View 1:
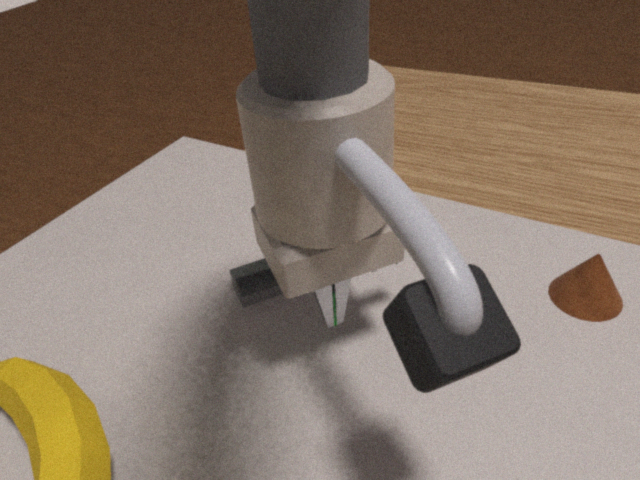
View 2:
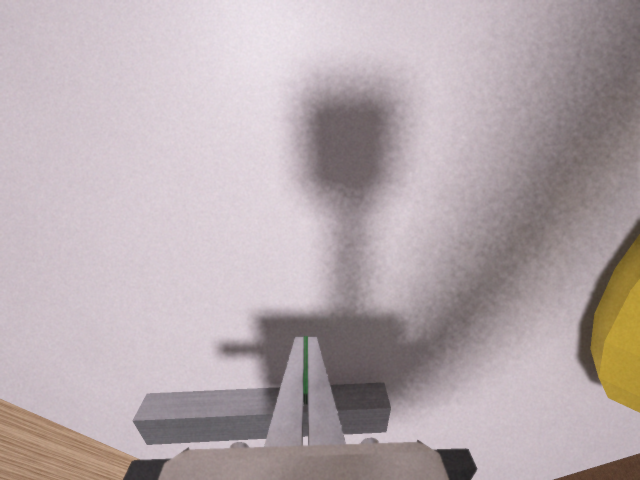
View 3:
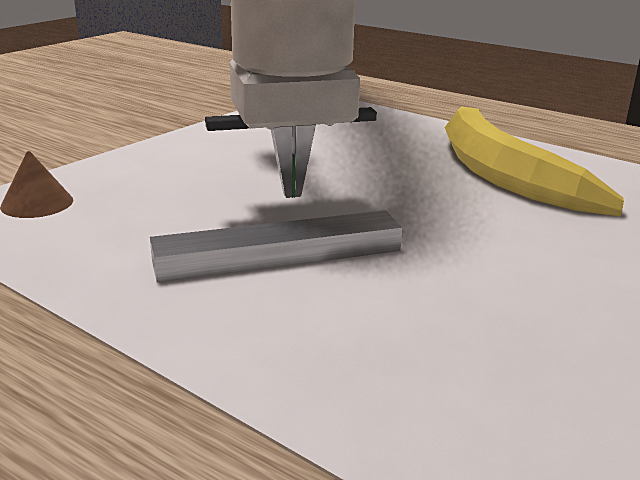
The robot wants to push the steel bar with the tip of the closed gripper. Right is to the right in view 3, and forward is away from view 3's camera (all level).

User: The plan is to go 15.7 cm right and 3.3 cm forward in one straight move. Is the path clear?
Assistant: No.
